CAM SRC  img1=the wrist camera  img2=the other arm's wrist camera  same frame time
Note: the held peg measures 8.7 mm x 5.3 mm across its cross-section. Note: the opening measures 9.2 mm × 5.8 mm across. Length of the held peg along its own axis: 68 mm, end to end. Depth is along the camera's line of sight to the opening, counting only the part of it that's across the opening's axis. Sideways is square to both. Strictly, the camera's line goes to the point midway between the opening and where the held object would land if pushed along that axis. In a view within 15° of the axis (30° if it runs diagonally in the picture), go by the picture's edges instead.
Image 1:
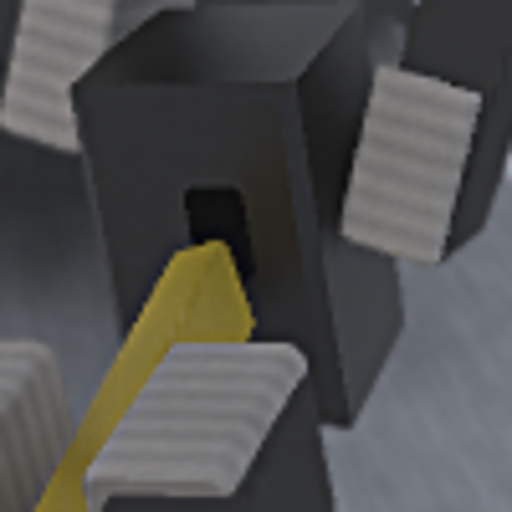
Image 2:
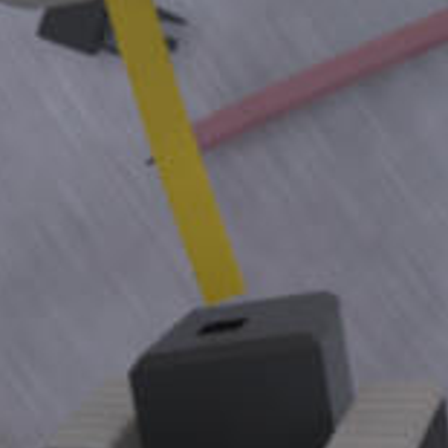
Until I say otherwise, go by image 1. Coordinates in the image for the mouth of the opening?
(219, 234)

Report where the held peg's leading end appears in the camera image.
(212, 292)

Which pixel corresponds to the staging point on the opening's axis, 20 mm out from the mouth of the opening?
(140, 342)

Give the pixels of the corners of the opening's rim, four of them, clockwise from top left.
(181, 187), (241, 186), (257, 280), (199, 280)

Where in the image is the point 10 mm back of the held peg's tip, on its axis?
(193, 332)

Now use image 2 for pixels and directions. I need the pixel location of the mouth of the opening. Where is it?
(222, 326)

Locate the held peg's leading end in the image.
(224, 292)

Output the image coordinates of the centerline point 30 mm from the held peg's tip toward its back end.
(145, 56)

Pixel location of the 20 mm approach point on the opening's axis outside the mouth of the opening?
(199, 157)

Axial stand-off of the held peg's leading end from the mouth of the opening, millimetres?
3 mm

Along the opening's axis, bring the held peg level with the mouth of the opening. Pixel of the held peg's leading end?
(229, 320)

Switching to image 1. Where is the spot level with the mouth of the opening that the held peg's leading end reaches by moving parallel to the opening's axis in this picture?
(225, 274)

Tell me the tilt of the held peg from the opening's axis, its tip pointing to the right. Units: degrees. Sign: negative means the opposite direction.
-3.3

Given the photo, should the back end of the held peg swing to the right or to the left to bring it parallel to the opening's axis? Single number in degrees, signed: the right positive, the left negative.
-3.3

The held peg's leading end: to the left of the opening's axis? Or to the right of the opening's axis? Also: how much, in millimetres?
Right, 3 mm

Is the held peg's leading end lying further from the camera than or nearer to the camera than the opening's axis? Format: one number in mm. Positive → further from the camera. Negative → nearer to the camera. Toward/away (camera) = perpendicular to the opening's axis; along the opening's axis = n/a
3

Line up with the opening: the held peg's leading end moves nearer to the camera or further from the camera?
Nearer

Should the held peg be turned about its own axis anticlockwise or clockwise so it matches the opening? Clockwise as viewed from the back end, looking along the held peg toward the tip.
Clockwise

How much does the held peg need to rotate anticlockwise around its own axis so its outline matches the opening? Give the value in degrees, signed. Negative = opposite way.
-11.5

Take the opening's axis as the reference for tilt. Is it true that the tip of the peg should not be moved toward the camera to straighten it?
No
